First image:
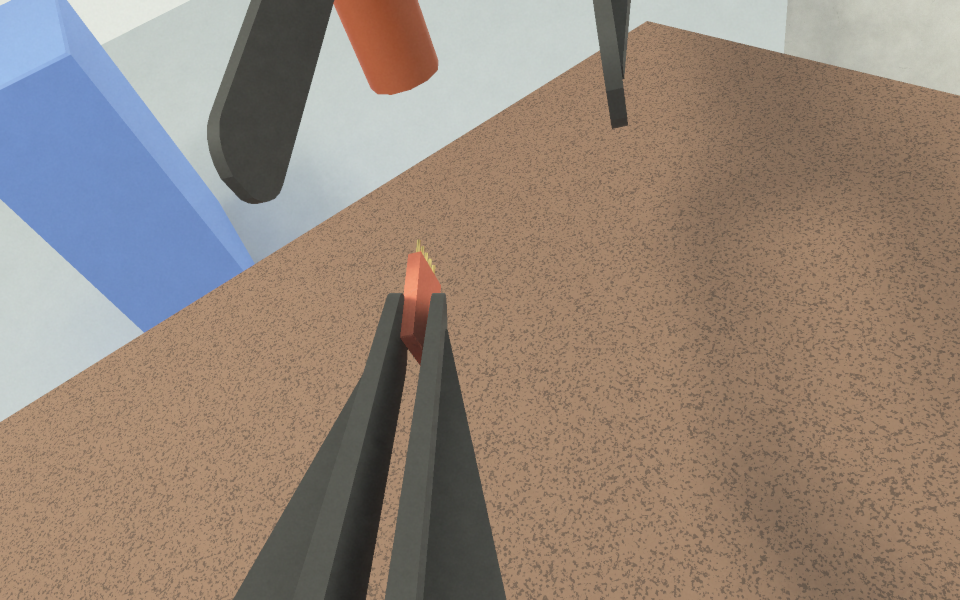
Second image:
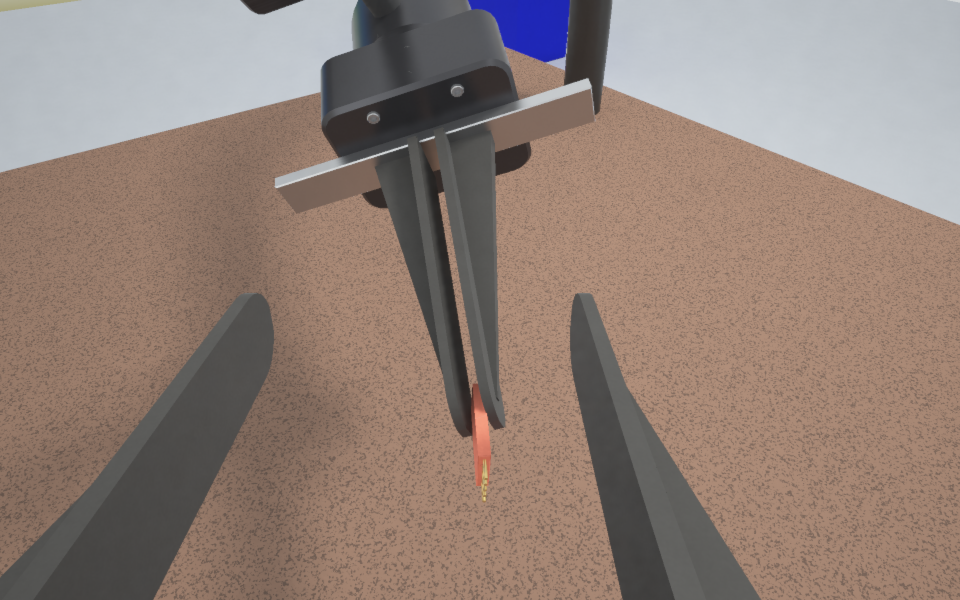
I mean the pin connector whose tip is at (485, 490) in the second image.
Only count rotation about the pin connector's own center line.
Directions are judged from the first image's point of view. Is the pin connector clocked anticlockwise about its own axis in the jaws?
Yes
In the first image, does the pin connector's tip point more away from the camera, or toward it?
Away
